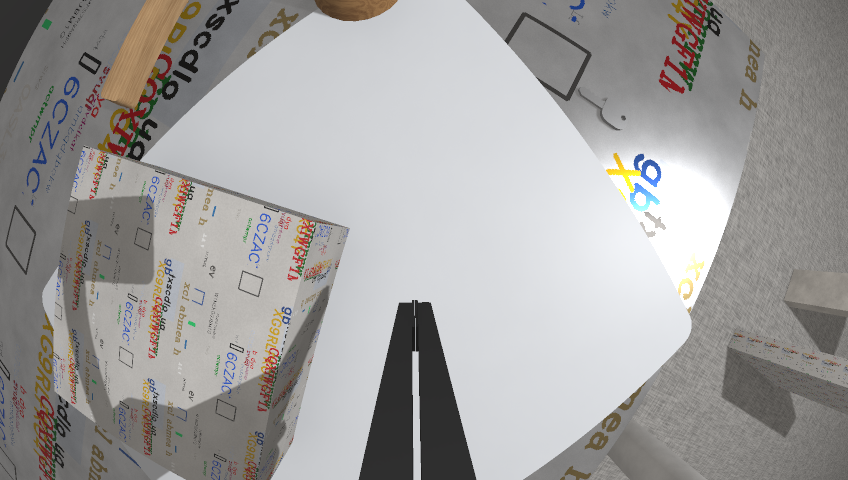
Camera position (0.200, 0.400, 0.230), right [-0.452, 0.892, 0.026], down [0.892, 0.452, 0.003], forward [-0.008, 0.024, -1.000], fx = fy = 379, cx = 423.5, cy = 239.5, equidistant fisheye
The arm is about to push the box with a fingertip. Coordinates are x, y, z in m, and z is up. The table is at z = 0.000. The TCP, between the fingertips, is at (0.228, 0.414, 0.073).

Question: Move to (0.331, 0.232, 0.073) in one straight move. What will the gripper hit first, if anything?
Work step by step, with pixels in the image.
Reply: Path of the gripper's tip: (414, 312) to (66, 307)
Height above the table: 0.073 m to 0.073 m
After 0.045 m, a finger hits the box at (293, 305).
Answer: The box

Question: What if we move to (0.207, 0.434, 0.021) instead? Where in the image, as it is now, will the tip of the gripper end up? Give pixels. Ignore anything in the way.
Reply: (462, 277)
